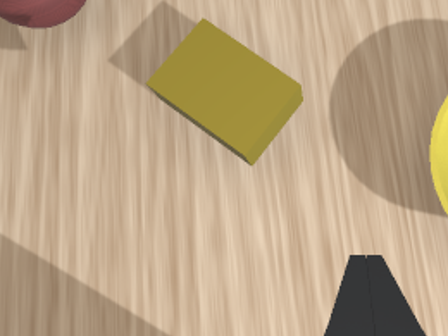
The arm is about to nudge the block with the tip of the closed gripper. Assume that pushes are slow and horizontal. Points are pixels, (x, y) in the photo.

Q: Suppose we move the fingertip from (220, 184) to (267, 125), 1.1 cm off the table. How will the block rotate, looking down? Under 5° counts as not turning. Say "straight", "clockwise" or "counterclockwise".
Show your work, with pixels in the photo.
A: In the photo, it goes mostly up.
The center of mass is at (227, 92).
The push's line passes right of the center of mass.
Pushing up, right of the center of mass, turns it counterclockwise.
Answer: counterclockwise
